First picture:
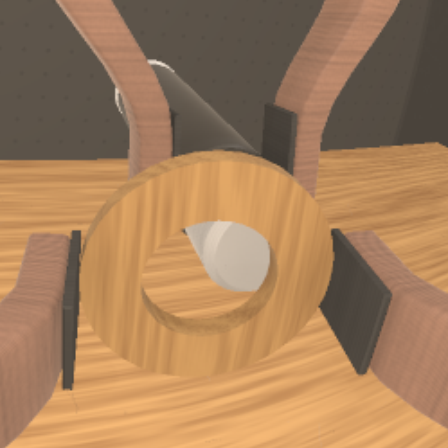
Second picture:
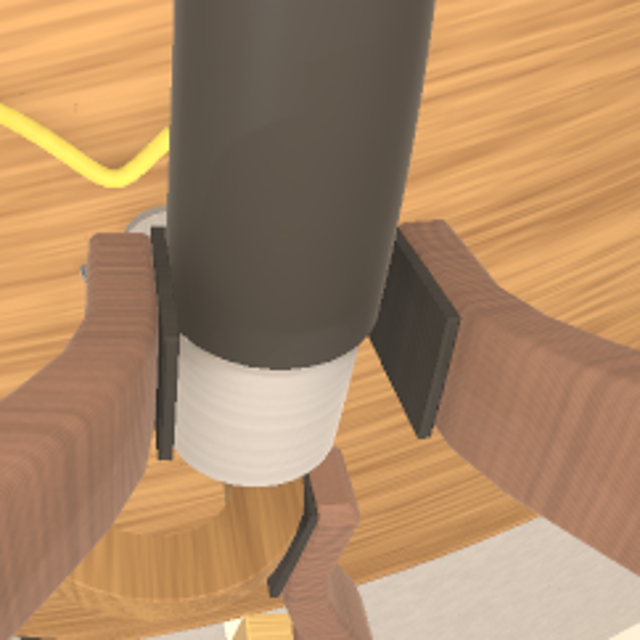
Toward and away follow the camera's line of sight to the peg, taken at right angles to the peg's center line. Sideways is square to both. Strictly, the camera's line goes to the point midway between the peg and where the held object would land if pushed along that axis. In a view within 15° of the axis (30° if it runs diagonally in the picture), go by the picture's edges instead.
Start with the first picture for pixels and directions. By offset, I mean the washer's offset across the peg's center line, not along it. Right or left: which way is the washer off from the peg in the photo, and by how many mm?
Left, 10.9 mm
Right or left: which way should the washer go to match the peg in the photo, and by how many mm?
Right, 10.9 mm
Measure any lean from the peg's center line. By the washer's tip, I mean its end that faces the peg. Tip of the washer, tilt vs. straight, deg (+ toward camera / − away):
-5°
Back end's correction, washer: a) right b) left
a
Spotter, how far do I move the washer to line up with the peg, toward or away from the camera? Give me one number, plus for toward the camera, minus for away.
-9.1 mm
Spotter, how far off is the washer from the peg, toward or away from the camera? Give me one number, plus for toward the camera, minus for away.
+9.1 mm
